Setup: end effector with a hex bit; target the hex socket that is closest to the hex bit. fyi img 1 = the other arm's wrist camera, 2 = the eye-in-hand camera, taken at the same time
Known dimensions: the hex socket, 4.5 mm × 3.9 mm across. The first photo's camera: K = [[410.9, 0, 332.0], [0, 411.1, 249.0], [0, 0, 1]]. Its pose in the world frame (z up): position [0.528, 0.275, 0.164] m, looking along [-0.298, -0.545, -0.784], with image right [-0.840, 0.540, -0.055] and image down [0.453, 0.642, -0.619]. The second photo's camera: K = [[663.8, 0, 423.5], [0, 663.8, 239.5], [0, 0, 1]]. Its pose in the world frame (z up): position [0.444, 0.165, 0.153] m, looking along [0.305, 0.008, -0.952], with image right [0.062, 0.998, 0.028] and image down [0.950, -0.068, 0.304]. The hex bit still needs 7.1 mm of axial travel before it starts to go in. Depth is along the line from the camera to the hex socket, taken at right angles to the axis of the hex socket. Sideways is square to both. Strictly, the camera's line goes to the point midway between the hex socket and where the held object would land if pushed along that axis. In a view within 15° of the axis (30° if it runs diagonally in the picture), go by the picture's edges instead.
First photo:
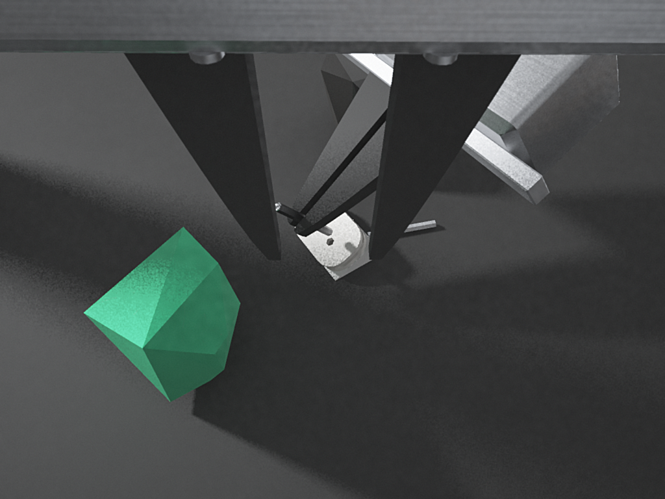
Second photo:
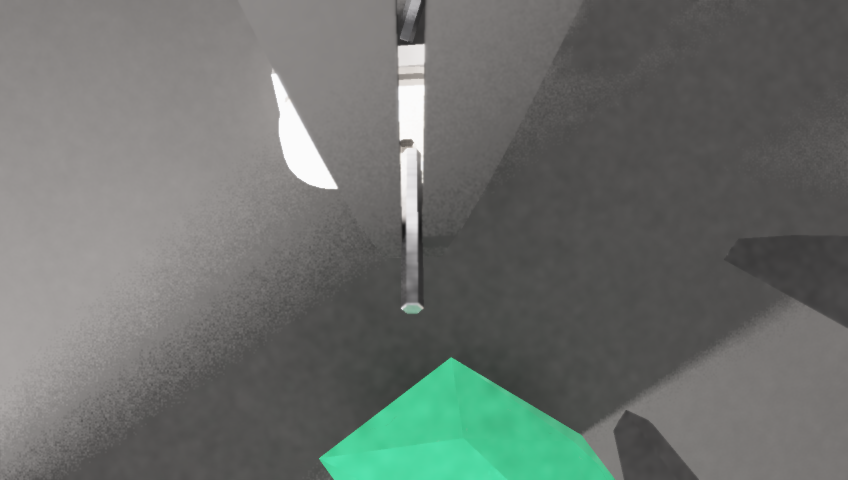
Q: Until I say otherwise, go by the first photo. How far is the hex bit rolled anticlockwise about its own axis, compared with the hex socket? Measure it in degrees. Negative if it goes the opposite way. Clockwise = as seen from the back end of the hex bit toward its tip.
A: -3
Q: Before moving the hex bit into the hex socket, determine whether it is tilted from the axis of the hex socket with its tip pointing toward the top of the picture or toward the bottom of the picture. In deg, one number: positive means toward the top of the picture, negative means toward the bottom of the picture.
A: 10
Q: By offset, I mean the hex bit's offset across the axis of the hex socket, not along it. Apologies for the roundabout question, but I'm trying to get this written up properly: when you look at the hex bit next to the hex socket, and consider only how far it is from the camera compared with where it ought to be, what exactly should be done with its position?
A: Move it farther from the camera
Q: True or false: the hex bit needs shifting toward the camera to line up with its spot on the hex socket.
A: False
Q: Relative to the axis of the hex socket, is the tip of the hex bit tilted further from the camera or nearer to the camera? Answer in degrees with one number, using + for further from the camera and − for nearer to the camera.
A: -4
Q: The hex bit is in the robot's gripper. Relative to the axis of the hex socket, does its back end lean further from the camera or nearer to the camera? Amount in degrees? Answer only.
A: 4° further
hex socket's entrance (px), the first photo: (330, 241)
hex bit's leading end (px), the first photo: (329, 232)
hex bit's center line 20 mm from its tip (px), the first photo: (302, 219)
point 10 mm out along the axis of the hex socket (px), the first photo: (320, 233)
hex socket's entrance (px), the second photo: (406, 146)
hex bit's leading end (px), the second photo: (411, 153)
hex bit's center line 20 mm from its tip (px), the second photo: (412, 233)
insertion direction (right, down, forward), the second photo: [-0.05, -0.70, 0.71]
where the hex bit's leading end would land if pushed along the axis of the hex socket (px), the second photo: (410, 132)
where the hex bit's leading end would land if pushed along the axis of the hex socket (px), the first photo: (336, 238)
